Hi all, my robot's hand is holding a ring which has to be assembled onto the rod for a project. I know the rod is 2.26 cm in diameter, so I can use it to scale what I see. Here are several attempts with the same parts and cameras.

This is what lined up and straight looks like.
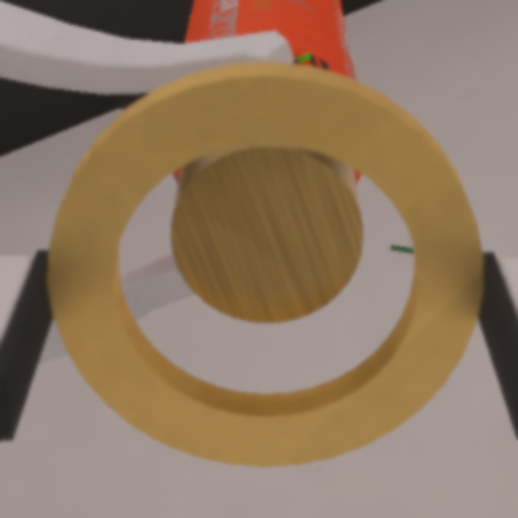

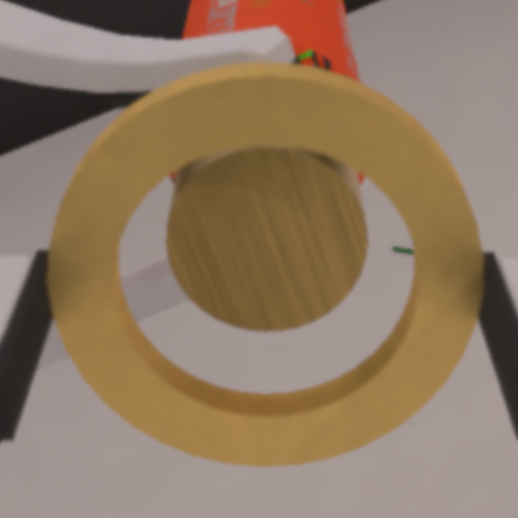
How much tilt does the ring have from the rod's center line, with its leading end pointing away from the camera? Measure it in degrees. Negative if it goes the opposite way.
0
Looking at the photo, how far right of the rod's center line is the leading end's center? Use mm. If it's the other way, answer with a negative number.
0.0
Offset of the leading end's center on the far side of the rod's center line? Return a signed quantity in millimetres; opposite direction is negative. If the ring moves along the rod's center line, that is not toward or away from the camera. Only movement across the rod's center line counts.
2.1

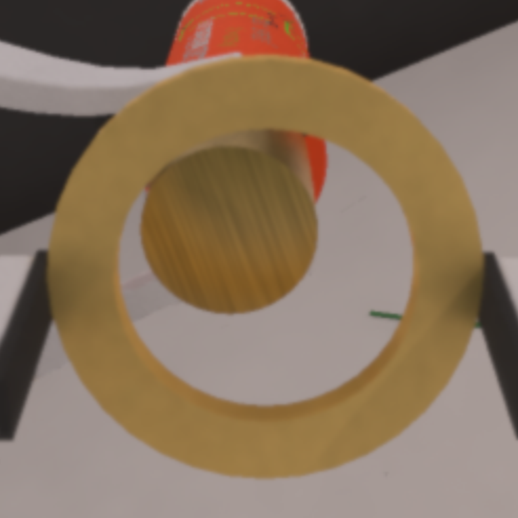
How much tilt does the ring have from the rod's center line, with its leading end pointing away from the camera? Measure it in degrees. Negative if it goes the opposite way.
5
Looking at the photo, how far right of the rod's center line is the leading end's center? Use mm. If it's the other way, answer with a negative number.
4.5
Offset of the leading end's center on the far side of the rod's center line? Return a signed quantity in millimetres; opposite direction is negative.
-2.8

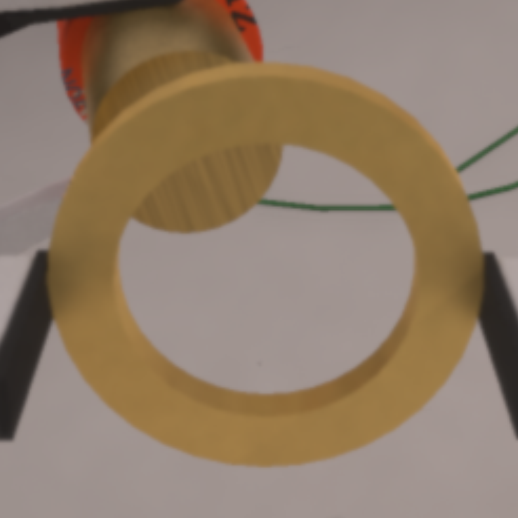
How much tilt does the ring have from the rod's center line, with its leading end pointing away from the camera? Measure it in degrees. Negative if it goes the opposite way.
4
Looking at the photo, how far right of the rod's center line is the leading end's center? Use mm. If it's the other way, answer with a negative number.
4.0
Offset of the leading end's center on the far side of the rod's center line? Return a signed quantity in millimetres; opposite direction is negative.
10.4

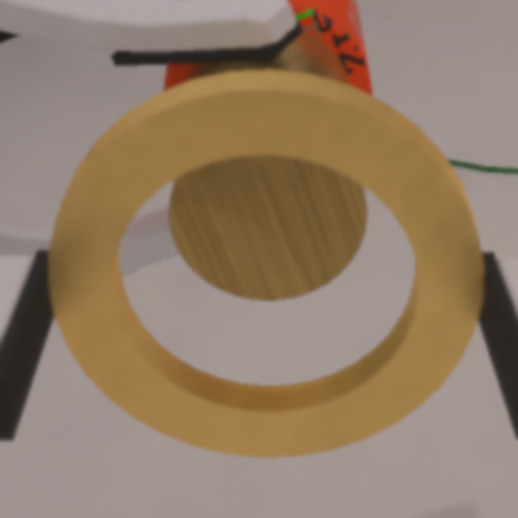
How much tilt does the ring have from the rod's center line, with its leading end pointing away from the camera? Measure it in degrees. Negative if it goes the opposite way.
0
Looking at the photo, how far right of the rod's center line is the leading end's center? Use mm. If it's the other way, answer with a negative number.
0.0
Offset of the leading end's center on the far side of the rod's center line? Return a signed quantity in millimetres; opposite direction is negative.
3.0
